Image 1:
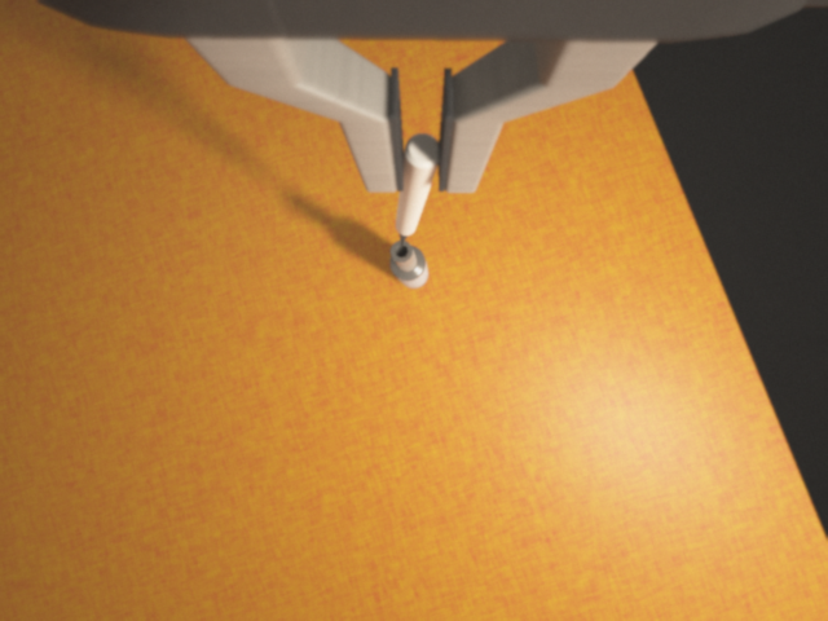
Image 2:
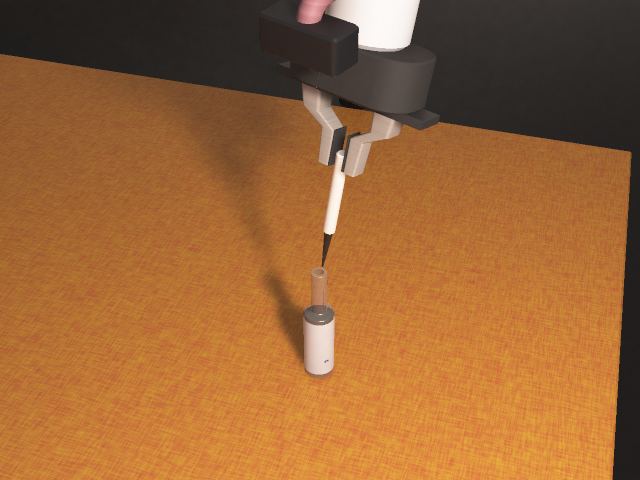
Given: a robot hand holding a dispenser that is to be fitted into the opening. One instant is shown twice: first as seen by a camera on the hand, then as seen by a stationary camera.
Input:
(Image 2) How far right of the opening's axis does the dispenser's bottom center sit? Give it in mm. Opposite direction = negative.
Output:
2.4

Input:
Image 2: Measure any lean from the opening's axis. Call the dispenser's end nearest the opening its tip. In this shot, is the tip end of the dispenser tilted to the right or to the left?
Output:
It's tilted to the left.

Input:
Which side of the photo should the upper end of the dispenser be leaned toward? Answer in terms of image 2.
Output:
The left.

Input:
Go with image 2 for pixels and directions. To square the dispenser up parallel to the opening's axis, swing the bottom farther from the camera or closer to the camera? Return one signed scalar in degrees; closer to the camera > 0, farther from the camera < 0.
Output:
5.0

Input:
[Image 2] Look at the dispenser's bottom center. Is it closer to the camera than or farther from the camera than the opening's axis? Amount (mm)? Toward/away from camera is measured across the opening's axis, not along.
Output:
farther, 2.6 mm

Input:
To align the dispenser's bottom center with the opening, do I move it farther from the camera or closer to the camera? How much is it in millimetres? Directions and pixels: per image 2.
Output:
closer, 2.6 mm
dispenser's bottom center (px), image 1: (401, 243)
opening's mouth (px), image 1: (401, 251)
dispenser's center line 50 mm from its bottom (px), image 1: (408, 215)
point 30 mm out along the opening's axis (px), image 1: (394, 238)
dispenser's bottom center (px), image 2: (322, 266)
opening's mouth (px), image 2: (319, 272)
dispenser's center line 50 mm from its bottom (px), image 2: (331, 214)
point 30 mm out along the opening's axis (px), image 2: (319, 239)
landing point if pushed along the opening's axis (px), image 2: (322, 269)
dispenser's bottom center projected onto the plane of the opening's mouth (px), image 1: (402, 244)

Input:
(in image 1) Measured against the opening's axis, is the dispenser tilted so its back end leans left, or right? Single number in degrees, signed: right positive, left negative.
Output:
8.8

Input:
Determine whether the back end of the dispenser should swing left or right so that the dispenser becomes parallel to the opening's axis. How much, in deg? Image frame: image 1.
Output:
left, 8.8 degrees
